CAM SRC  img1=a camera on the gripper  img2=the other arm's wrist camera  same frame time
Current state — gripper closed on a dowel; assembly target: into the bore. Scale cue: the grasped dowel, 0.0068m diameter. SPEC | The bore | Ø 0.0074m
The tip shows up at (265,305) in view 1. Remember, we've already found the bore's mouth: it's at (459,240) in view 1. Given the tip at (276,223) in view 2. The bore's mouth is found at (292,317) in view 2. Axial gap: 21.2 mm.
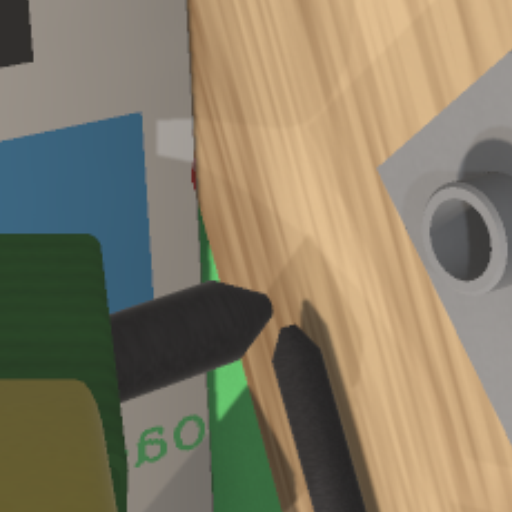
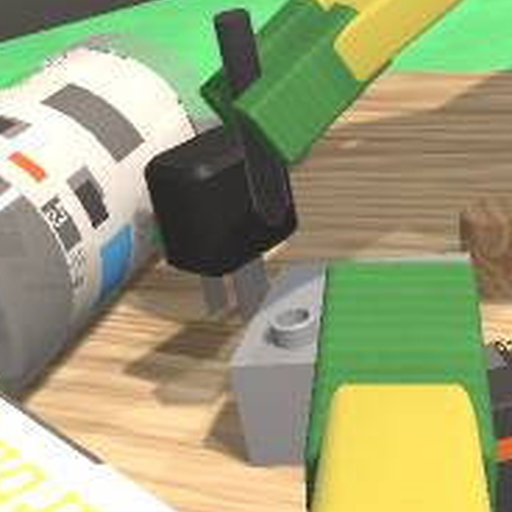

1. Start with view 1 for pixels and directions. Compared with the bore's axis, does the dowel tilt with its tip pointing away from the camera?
No
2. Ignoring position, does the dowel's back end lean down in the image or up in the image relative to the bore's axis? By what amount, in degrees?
Down, 2.9°
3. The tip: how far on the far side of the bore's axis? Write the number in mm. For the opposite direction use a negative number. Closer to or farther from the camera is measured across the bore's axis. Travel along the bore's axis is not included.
0
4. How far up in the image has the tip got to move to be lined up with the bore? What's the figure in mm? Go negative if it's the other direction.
+1
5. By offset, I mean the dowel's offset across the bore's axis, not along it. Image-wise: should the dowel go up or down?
Up
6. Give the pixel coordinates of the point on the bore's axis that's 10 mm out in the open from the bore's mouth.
(370,265)
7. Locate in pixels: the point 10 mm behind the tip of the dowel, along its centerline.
(158,343)
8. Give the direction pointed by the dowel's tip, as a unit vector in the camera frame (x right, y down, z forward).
[0.90, -0.29, 0.32]
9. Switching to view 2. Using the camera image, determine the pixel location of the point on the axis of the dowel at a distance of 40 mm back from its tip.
(234,32)
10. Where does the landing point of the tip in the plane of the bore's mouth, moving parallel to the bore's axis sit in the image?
(295,317)
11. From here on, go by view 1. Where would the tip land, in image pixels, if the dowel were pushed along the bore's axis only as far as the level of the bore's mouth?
(463,248)
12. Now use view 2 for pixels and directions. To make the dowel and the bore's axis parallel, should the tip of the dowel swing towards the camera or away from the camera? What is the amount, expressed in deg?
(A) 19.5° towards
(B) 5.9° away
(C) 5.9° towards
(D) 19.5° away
C
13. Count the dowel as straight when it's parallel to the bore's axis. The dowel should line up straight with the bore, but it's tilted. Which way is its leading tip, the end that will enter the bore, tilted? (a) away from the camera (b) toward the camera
a
